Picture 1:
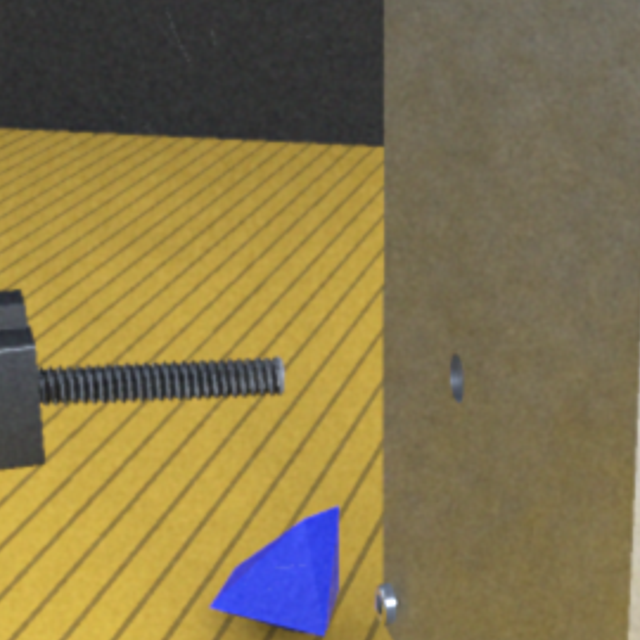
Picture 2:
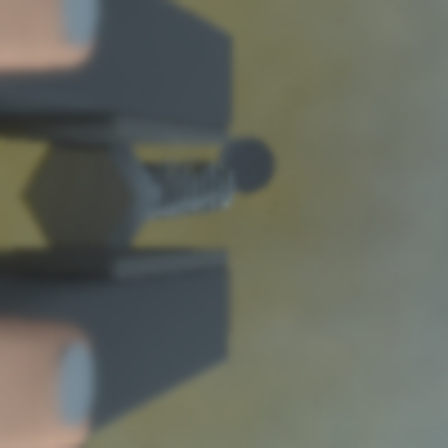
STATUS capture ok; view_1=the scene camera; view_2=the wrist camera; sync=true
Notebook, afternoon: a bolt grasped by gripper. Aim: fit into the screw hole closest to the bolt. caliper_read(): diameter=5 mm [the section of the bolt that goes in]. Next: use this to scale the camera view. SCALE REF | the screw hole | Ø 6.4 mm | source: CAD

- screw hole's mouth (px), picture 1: (457, 378)
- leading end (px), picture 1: (280, 376)
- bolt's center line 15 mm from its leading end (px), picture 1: (157, 381)
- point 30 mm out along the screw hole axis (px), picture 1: (220, 395)
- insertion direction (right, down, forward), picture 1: [0.96, -0.07, 0.27]
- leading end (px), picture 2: (210, 185)
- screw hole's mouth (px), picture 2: (246, 165)
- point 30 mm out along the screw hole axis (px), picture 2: (158, 157)
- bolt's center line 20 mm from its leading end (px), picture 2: (150, 190)
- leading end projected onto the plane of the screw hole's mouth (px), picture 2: (270, 187)
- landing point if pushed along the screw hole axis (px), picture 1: (462, 363)
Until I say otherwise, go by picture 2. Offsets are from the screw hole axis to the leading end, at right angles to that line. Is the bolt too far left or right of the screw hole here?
right
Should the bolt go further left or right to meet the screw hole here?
left
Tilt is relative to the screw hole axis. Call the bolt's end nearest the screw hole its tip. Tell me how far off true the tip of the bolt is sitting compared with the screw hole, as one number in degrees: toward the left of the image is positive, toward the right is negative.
2.2°
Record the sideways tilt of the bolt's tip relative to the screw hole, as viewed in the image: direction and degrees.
Left, 2.2°
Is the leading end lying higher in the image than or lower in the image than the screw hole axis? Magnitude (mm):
2.5 mm lower
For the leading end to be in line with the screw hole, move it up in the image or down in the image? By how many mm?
2.5 mm up
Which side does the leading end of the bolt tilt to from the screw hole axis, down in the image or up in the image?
up
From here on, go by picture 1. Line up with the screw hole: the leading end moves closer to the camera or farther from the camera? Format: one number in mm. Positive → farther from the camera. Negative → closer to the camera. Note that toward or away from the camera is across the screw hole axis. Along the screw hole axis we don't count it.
3.1
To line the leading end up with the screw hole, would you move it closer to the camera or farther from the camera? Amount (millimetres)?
3.1 mm farther
